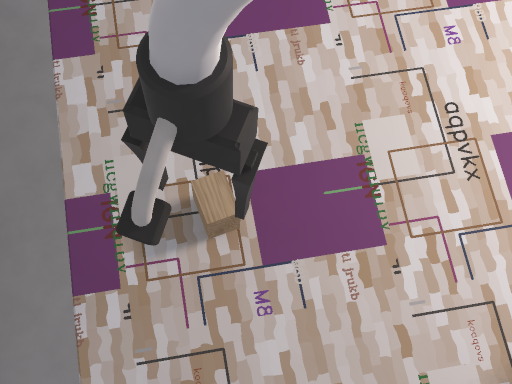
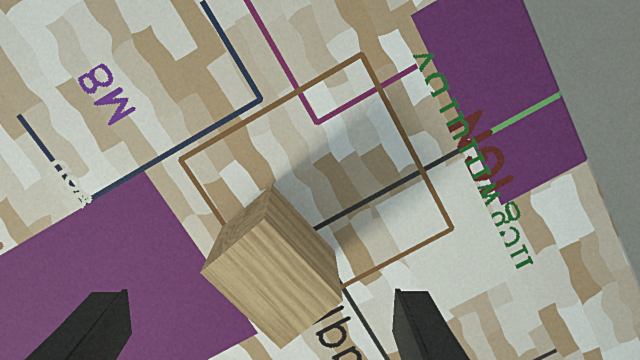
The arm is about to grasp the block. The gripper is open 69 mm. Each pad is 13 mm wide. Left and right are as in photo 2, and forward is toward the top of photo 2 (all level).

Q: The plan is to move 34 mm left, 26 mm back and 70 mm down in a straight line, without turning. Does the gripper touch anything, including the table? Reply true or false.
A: true
